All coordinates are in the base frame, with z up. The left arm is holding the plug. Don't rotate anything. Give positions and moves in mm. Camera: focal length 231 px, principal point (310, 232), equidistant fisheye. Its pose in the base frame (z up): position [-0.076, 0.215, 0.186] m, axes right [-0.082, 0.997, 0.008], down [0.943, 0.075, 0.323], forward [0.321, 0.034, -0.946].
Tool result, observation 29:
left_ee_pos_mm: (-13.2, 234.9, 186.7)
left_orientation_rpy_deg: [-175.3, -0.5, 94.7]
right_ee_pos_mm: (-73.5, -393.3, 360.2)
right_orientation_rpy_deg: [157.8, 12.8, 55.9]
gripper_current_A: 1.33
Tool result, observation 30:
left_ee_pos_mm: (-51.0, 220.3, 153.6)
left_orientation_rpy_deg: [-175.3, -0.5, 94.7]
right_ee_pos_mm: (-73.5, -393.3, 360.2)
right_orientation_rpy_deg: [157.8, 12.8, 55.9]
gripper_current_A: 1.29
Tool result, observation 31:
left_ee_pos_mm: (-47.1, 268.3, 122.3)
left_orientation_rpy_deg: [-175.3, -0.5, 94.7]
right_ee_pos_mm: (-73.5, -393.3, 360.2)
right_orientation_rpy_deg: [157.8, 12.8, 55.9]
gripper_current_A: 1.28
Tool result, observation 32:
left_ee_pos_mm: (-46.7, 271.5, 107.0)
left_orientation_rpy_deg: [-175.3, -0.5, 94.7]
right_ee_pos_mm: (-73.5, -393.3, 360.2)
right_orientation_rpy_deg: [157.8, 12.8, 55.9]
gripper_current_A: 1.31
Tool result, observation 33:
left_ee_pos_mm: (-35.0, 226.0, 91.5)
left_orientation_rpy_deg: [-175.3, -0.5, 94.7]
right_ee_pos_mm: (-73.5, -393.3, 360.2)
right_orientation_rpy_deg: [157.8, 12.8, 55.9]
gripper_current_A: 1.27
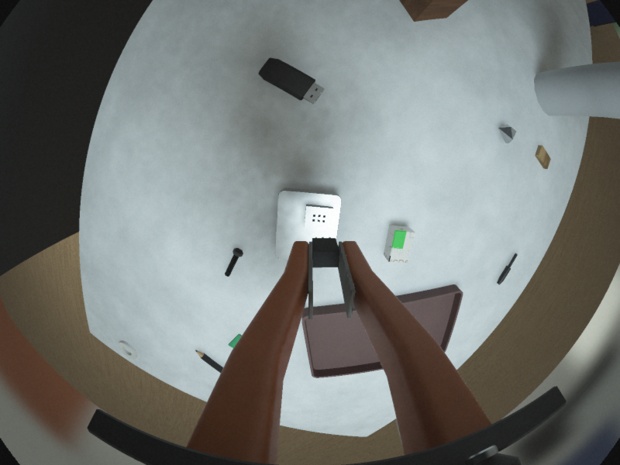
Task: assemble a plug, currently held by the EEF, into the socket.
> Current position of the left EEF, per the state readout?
(-35.0, 226.0, 91.5)

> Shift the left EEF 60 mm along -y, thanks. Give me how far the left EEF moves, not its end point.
(0.0, -60.0, 0.0)

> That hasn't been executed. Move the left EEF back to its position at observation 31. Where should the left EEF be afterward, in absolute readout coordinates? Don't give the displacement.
(-47.1, 268.3, 122.3)

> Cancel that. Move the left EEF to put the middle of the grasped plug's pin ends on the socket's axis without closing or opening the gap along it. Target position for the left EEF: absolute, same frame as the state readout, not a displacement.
(-35.1, 226.1, 91.5)
